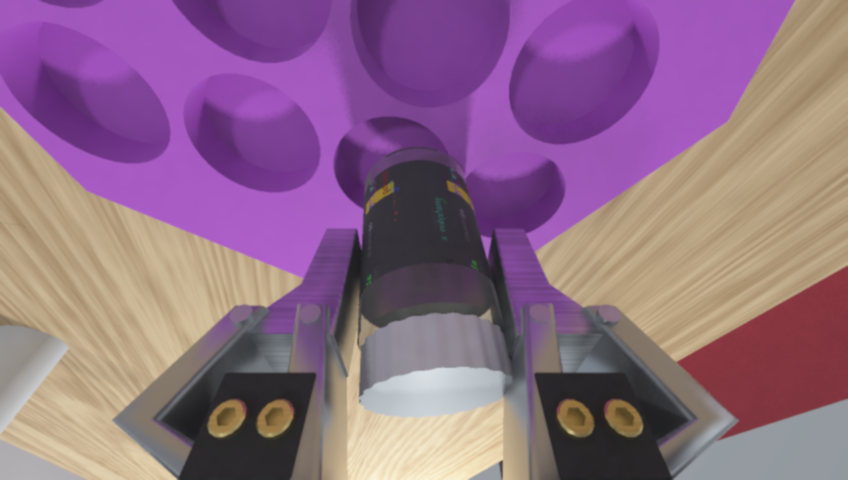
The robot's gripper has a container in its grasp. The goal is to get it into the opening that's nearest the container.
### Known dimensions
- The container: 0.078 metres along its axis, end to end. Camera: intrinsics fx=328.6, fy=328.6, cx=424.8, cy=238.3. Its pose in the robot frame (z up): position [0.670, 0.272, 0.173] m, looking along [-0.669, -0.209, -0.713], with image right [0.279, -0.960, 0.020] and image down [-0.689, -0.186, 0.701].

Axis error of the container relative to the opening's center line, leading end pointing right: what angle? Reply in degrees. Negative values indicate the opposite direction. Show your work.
Leading end at [415, 187]
50 mm back along its center line: [427, 296]
If it were straight, that would be at [415, 290]
The difference has a component of 13.0 px right
At about 3.43 px/mm, that's 13.0 / 3.43 = 3.8 mm
Its rear end leans asin(3.8 / 50) = 4° that way, so its leading end points left
Answer: -4

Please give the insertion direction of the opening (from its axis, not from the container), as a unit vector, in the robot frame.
[0.00, 0.00, -1.00]

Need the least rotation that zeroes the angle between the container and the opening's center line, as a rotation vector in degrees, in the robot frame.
[-5, 3, 0]

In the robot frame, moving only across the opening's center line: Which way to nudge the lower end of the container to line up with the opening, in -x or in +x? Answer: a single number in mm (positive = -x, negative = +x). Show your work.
Move right ≈ -9.0 mm, along [0.20, -0.98, 0.00]
Move away from the camera ≈ -4.7 mm, along [-0.98, -0.20, 0.00]
x: -9.0 × 0.2 + -4.7 × -0.98 = 2.8 mm
Answer: -2.8

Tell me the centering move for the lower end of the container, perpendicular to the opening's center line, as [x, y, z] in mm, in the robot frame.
[2.8, 9.7, 0.0]

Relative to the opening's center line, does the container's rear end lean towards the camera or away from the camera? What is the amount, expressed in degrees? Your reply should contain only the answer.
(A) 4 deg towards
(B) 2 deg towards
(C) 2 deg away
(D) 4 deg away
D

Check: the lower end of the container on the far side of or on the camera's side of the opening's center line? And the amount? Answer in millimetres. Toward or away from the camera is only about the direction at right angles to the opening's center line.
Far side, 4.7 mm

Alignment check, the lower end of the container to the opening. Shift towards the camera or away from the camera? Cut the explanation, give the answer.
Towards
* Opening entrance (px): [393, 173]
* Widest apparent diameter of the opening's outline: 118 px
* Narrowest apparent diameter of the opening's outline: 100 px
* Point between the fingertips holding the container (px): [425, 254]
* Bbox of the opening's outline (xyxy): [333, 116, 451, 216]
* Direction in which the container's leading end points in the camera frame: [-0.09, -0.75, 0.66]
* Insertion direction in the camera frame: [-0.02, -0.70, 0.71]
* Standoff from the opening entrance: 1.9 mm
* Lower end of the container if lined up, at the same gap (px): [392, 175]
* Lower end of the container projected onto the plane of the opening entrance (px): [415, 184]
